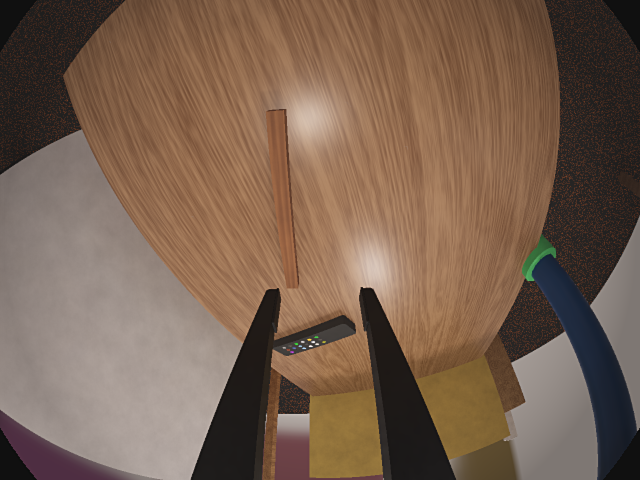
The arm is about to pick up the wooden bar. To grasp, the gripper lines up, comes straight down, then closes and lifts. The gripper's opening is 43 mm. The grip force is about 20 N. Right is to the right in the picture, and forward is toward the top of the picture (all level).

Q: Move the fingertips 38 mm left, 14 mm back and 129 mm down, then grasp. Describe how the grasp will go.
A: The fingers miss it, and close on air.

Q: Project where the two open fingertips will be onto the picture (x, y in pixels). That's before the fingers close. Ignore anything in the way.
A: [260, 204] and [301, 203]

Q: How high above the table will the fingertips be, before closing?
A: 20 mm
